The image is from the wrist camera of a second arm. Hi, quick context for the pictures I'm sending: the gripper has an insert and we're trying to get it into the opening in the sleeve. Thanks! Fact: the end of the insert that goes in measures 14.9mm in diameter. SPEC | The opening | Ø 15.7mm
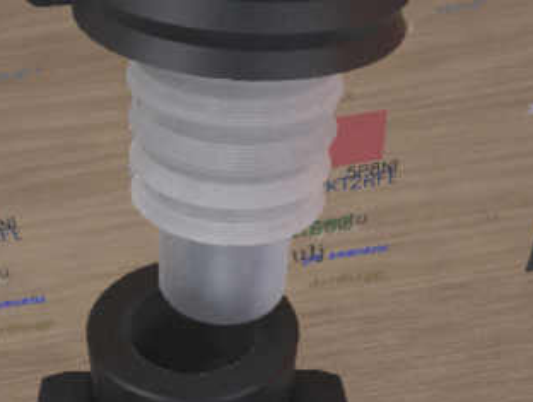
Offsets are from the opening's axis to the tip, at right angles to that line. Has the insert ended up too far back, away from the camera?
Yes
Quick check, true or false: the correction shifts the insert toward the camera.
True
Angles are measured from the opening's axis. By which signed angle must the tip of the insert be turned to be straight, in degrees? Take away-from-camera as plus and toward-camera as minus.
+2°
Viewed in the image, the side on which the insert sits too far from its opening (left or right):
Right
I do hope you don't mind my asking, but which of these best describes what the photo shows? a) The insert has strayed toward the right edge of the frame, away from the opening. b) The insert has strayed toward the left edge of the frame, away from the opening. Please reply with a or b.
a
